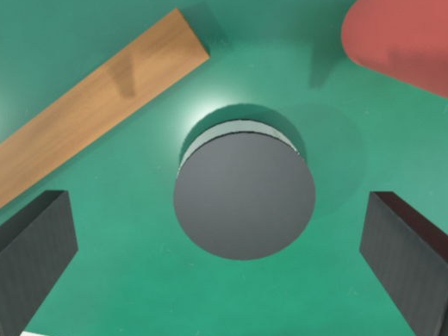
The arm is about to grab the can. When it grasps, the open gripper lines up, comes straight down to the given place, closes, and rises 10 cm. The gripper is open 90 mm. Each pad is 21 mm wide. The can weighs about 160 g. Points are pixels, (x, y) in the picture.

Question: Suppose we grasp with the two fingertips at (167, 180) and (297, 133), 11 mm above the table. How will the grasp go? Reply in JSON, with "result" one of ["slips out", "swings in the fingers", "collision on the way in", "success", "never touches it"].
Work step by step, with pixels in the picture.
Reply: Way in: clear.
The fingers overlap it by 24 mm from their tips.
Width at the pads: 81 mm
Once gripped, the pads press on it about 15° from head-on.
Weight: about 160 g
Center of mass: (242, 188), 20 mm horizontally from the middle of where it's gripped
The pads can hold that.
Answer: {"result": "success"}
